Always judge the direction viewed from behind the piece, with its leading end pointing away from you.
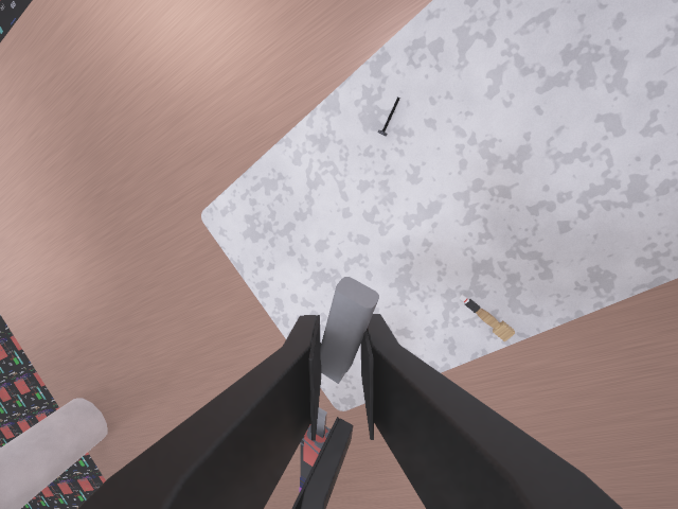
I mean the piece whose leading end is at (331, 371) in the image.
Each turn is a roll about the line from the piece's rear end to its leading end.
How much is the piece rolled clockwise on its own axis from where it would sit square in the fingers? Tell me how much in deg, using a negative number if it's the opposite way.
+31.0
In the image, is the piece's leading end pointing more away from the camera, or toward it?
Away
